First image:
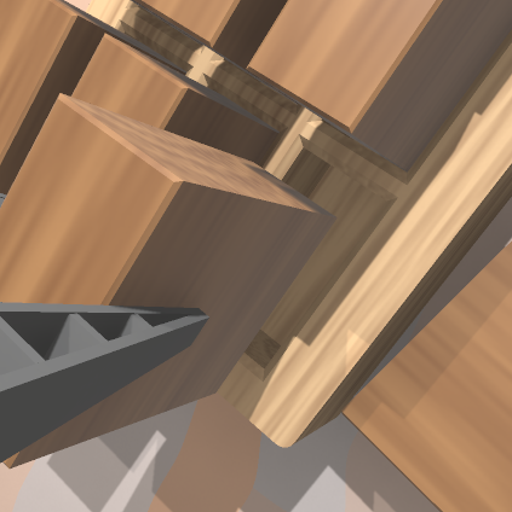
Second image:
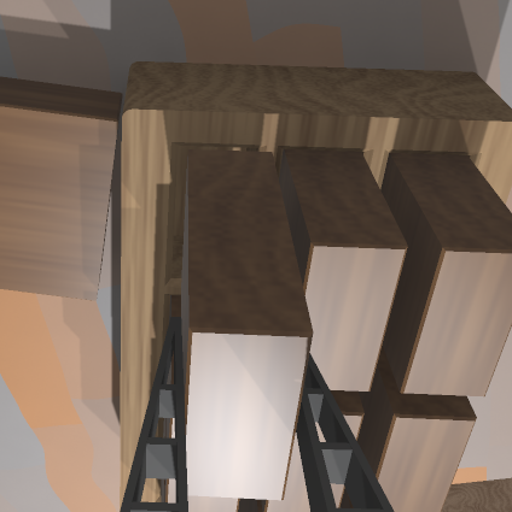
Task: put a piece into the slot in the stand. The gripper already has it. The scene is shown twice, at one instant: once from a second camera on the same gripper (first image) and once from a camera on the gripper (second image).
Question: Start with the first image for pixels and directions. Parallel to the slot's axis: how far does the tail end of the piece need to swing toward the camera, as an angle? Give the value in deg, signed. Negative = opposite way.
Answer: -1

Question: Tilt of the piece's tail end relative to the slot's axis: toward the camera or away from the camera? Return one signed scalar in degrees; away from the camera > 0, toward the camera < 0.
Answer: -1
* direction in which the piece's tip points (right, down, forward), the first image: [0.50, -0.01, 0.86]
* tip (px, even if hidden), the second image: (223, 223)
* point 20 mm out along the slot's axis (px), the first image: (247, 257)
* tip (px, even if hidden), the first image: (235, 279)
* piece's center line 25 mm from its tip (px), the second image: (228, 278)
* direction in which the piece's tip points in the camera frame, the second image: [0.06, -0.52, 0.85]
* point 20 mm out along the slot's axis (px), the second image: (215, 259)
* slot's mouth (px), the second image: (212, 220)
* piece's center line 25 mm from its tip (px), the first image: (184, 281)
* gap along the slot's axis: 13 mm
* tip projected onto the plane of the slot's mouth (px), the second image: (221, 200)

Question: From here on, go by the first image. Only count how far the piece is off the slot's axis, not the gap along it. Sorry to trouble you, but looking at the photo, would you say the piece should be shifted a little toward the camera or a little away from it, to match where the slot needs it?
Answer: toward

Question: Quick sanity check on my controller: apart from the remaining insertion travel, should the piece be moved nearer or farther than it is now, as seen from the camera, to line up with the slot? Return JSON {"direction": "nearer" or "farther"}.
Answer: {"direction": "nearer"}
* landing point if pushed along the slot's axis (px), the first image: (256, 279)

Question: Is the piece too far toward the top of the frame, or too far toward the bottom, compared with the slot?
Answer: Too far toward the bottom

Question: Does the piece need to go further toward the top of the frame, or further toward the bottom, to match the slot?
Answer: Further toward the top
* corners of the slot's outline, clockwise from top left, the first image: (300, 145), (384, 200), (261, 370), (190, 311)
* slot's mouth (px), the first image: (280, 259)

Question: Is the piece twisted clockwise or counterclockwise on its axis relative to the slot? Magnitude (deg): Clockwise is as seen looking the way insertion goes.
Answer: counterclockwise, 1°

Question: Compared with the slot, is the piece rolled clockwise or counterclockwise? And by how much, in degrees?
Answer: counterclockwise, 1°
